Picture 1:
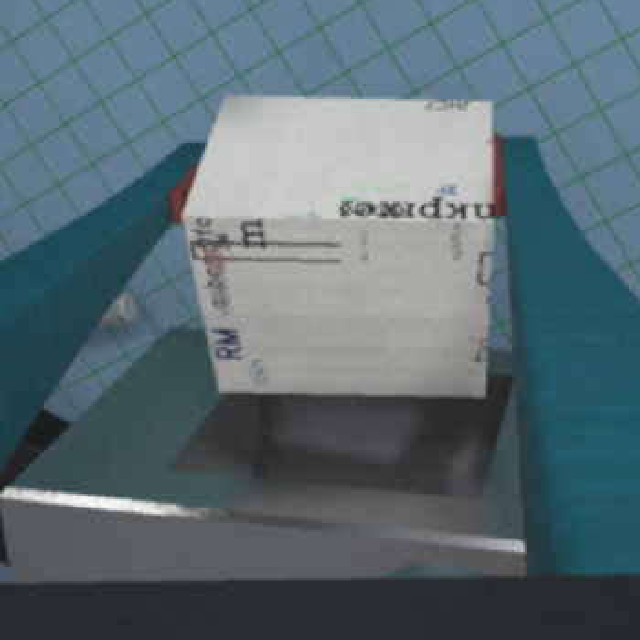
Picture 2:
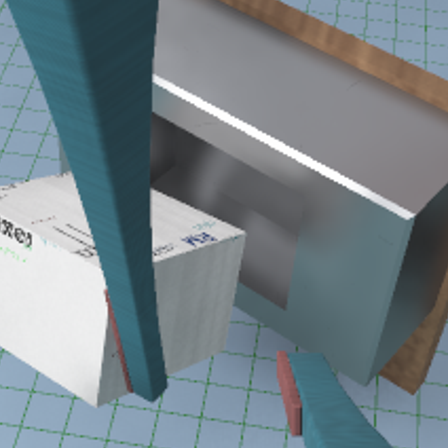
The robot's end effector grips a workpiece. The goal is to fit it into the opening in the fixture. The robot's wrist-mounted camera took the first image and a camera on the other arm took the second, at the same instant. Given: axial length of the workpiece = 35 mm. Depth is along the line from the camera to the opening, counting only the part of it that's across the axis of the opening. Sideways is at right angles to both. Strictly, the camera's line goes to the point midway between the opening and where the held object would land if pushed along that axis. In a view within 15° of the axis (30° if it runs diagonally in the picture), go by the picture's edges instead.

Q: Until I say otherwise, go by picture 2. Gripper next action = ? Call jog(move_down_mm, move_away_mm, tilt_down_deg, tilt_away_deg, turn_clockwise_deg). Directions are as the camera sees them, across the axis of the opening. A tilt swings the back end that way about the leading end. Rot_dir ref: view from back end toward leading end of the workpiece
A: jog(-2.6, -4.8, 16, 15, 10)
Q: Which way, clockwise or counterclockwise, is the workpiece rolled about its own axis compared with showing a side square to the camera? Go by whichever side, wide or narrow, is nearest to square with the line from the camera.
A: clockwise
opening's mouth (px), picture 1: (353, 418)
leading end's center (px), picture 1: (360, 326)
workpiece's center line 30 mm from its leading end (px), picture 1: (350, 182)
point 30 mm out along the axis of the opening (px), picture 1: (342, 238)
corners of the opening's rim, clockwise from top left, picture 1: (254, 356), (515, 375), (481, 500), (165, 469)
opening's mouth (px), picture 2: (203, 203)
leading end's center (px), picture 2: (161, 256)
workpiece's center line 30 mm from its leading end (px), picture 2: (49, 291)
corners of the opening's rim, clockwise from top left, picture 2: (117, 92), (305, 196), (285, 310), (119, 209)
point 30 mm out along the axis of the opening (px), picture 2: (104, 286)
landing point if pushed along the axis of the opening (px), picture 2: (200, 222)
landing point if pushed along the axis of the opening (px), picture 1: (365, 399)
